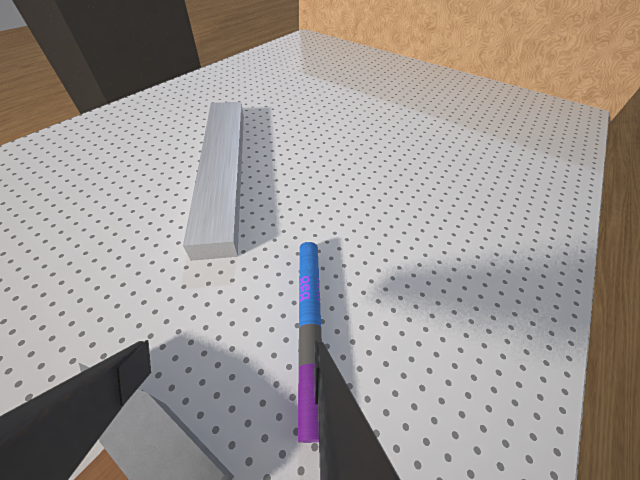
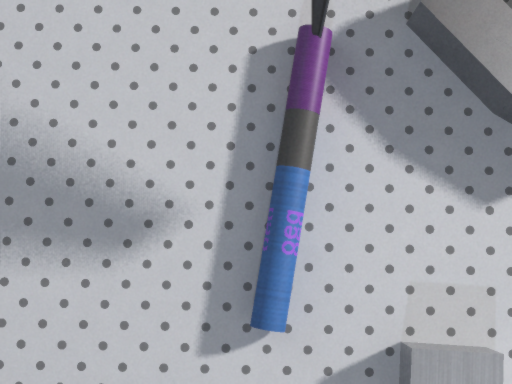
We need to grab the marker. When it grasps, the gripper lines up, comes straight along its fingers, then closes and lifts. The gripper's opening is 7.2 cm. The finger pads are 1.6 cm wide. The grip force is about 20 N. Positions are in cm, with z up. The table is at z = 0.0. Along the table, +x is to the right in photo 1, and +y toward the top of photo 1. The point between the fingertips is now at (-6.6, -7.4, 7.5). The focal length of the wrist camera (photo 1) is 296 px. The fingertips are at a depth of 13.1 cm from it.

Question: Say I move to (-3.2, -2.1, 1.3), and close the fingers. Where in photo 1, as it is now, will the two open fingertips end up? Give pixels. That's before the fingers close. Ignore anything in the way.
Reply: (260, 310) and (360, 311)

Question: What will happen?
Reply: It's held firmly, and lifts cleanly.

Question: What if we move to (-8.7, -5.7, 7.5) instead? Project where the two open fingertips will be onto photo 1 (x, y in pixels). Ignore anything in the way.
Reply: (119, 318) and (272, 319)

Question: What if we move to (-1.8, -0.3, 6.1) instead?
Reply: (277, 250) and (389, 252)
